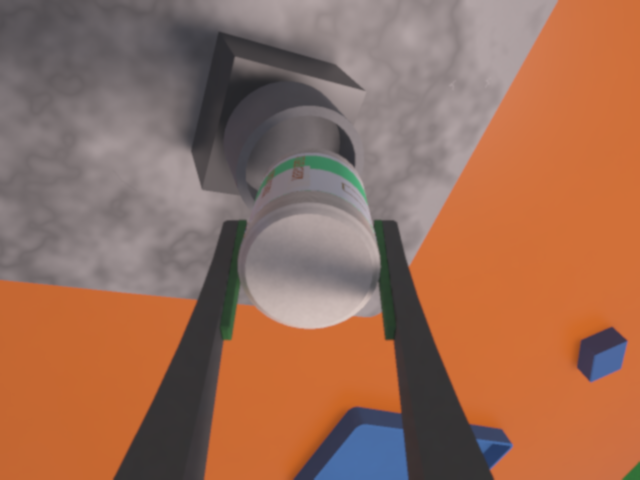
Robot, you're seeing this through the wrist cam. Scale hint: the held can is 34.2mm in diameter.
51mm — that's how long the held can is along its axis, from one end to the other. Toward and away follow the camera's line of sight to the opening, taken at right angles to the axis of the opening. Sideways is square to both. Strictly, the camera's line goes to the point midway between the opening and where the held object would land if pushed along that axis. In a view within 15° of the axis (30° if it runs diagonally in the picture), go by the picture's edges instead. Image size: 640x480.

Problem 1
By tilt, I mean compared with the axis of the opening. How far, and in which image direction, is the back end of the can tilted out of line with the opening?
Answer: 10.9° to the left

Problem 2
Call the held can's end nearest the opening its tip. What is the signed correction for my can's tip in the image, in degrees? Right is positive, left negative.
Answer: -10.9°

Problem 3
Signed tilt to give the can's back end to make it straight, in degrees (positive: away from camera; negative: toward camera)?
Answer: +18.0°

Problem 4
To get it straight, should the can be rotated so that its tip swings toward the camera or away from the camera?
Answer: Toward the camera

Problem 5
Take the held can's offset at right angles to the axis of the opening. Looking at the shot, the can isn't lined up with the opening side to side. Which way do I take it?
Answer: Right

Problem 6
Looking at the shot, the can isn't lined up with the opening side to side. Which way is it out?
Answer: Left

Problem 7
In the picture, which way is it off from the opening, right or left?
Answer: left

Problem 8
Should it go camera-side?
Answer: Yes.

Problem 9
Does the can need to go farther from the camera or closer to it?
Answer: Closer to the camera, by 0.8 mm.

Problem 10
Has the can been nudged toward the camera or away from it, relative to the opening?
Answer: Away from it
